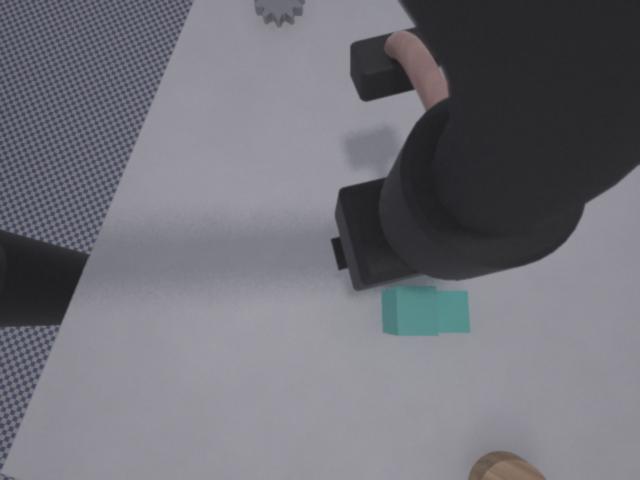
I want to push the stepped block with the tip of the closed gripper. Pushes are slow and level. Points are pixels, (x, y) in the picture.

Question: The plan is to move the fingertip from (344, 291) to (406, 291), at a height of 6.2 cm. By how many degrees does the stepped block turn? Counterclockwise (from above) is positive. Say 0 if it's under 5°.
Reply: -13
